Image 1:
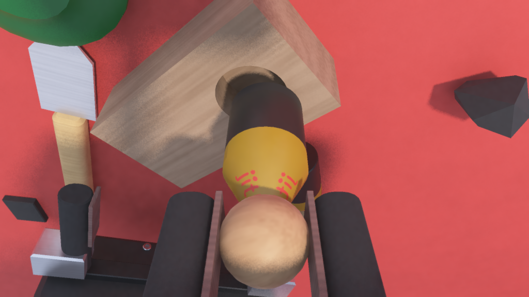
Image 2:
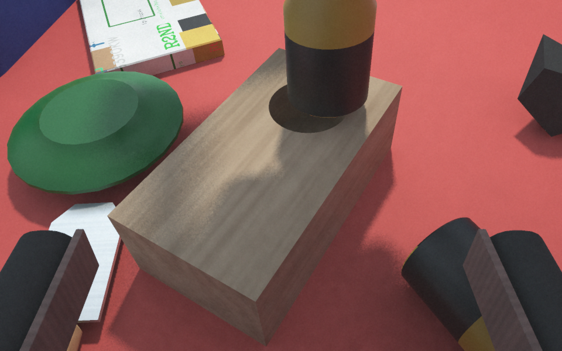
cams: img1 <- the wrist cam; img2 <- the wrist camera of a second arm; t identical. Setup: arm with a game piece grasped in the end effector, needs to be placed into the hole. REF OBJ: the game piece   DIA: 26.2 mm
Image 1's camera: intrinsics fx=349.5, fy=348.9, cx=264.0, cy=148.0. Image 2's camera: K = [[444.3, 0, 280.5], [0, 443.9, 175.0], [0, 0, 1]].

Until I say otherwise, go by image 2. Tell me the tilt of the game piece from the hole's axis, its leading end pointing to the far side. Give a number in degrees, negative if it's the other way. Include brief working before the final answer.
If it were straight, the game piece would be seen about 50° from end-on
It's seen about 55° from end-on
Its back end leans 55 - 50 = 5° to the far side, so its leading end points to the near side
=> -5

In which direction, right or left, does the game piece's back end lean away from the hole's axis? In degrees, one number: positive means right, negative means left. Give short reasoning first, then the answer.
Leading end at (327, 93)
20 mm back along its center line: (328, 37)
If it were straight, that would be at (328, 40)
The difference has a component of 0.0 px right
At about 3.4 px/mm, that's 0.0 / 3.4 = 0.0 mm
Its back end leans asin(0.0 / 20) = 0° that way
=> 0

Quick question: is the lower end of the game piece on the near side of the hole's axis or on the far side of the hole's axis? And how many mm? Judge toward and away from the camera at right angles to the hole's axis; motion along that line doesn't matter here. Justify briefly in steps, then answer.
Image 2: leading end at (327, 93), hole at (308, 104)
Image 1: leading end at (266, 111), hole at (251, 96)
Let g be the gap along the axis, d the offset away from image 2's camera, and s the offset to the right in image 2
s ≈ 6.2 mm
In image 2 it looks 3.4 mm out along the axis: 0.76 g + 0.65 d - 0.02 s = 3.4
In image 1 it looks 4.8 mm out along the axis: 0.65 g - 0.73 d + 0.21 s = 4.8
Solving: g = 5.0 mm, d = -0.4 mm
=> Near side, 0.4 mm

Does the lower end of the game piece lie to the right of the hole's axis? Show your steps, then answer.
Leading end at (327, 93), hole at (308, 104)
Gap along the axis ≈ 5.0 mm
Pushed straight in, it lands at (327, 105)
Its miss has a component of 18.4 px right
Scale that way ≈ 2.96 px/mm
Offset = 18.4 / 2.96 = 6.2 mm
=> Yes
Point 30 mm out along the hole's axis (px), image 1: (245, 158)
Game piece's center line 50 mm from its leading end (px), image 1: (264, 228)
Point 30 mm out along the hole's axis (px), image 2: (307, 25)
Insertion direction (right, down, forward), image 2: [0.06, 0.64, 0.76]
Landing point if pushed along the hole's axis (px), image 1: (266, 102)

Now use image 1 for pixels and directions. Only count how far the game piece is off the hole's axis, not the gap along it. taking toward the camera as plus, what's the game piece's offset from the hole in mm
-2.3 mm

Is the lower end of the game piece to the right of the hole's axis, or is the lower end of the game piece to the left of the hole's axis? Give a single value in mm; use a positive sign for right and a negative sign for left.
5.8

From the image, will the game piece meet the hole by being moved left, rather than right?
Yes
